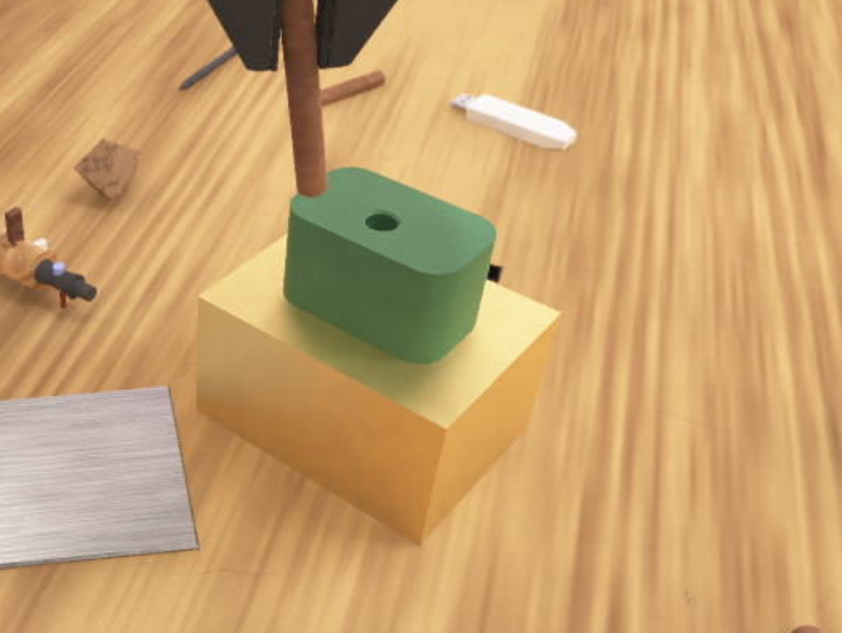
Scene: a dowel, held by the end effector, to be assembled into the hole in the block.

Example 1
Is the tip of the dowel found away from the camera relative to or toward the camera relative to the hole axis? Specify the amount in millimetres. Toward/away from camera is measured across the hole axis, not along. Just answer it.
15.4 mm toward

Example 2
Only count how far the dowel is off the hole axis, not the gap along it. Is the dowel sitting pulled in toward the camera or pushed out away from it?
Pulled in toward the camera, 15.4 mm.

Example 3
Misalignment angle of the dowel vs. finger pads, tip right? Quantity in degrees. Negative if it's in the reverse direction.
+9

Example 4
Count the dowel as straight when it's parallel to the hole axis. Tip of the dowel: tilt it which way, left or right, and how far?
9° to the left

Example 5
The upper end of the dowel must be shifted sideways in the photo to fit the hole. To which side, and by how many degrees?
Right, 9°

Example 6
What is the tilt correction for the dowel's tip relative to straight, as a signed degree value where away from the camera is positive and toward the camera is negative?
-2°
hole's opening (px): (381, 220)
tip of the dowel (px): (312, 191)
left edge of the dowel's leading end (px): (302, 192)
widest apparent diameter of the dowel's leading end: 21 px
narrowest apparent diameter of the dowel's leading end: 12 px
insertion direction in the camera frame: [0.00, 0.76, 0.65]

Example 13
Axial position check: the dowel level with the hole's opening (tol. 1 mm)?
no
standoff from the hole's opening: 14.6 mm
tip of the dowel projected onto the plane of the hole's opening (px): (306, 257)
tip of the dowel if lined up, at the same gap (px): (391, 156)
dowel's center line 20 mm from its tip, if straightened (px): (322, 90)
